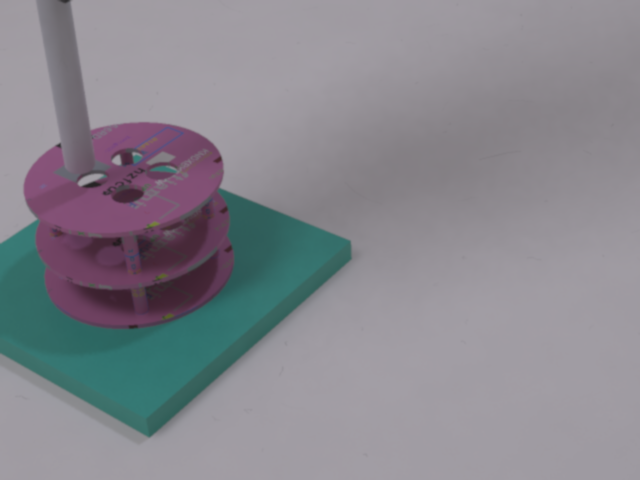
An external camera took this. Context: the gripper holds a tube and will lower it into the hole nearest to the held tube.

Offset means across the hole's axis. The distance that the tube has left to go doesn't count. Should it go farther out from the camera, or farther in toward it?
Farther out from the camera, 3.0 mm.
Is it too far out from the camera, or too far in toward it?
Too far in toward the camera, 3.0 mm.
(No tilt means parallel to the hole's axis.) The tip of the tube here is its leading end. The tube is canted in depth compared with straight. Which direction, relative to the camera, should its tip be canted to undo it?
Toward the camera
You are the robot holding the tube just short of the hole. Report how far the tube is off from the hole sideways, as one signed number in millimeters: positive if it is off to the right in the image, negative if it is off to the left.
-3.4 mm
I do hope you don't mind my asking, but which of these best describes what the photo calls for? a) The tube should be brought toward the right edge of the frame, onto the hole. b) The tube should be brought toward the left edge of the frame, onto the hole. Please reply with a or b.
a
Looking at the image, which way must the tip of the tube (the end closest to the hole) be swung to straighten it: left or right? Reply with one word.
right
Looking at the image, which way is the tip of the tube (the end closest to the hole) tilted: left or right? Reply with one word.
left
